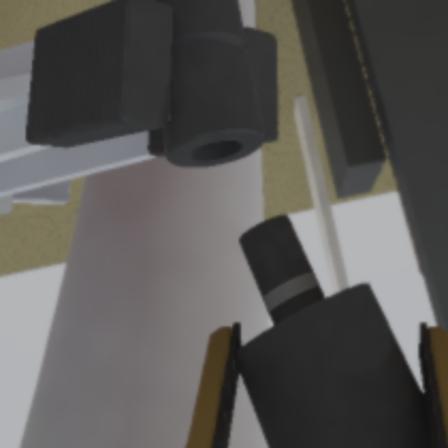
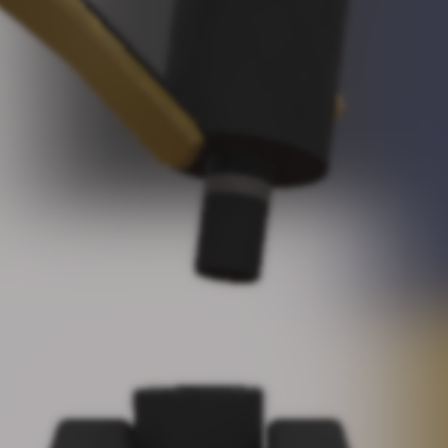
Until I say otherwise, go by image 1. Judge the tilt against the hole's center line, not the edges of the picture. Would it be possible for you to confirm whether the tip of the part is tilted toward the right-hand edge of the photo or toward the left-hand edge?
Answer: It is tilted toward the left-hand edge.
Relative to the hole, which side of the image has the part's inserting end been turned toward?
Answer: Left
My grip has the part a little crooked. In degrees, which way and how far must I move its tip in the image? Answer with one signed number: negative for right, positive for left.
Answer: -13°
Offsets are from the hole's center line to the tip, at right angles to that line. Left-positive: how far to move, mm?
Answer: 4.9 mm
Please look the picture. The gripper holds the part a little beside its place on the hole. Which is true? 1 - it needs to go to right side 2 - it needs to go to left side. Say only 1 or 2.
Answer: 2
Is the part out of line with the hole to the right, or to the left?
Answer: right
